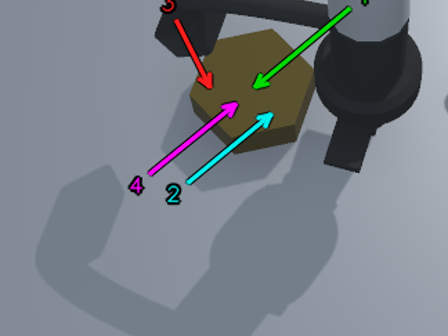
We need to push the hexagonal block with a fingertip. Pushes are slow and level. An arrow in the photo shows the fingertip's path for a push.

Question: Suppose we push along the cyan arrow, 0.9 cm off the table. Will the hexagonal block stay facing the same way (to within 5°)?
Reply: No

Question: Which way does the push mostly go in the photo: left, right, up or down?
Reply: right
